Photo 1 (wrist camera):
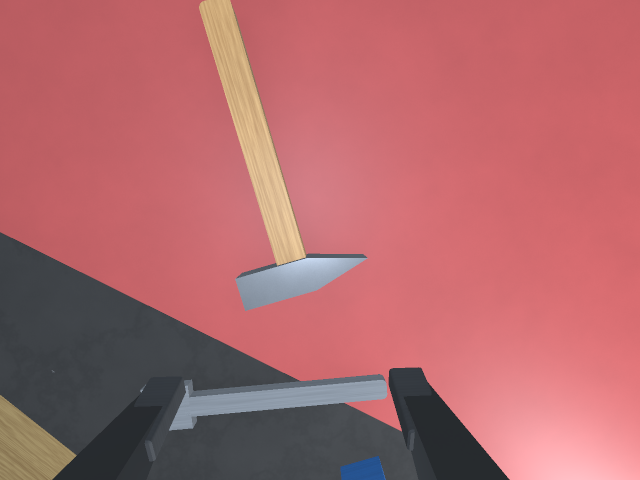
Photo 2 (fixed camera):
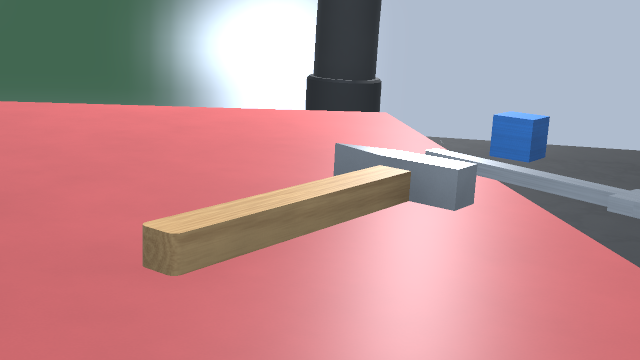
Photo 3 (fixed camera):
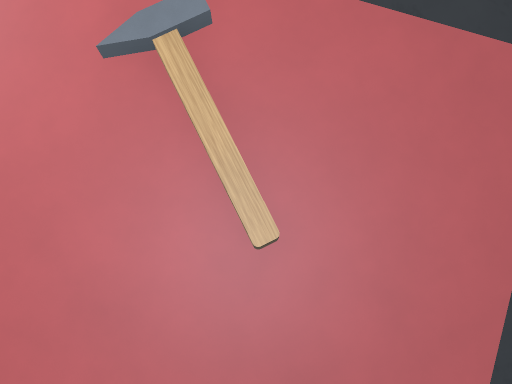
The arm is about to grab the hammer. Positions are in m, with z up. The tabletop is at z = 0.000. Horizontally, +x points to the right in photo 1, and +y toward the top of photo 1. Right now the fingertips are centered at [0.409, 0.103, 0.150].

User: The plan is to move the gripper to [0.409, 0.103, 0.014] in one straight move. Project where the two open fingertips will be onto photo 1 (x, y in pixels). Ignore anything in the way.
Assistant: [257, 287] and [346, 284]

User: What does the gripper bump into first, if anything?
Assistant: The hammer

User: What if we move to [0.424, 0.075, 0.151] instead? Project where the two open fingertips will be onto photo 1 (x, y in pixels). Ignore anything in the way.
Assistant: [236, 467] and [434, 458]

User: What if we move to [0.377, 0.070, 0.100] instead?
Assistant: [160, 398] and [297, 393]
